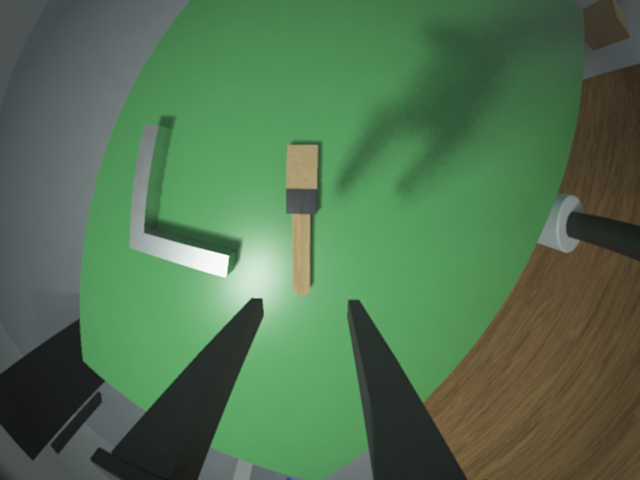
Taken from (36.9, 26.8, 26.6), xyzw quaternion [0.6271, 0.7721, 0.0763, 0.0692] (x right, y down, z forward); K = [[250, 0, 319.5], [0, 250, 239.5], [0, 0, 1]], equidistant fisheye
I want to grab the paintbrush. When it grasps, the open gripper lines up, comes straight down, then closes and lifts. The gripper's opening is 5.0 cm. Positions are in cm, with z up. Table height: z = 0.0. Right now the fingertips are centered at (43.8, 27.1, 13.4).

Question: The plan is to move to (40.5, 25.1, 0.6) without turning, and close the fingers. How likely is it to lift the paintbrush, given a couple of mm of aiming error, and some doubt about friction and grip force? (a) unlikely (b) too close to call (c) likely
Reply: c

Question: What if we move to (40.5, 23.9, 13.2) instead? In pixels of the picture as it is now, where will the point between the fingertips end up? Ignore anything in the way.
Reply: (259, 242)

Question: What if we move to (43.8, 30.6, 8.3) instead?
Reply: (351, 286)

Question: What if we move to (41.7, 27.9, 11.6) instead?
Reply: (324, 268)

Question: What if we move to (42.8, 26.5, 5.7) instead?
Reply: (306, 255)
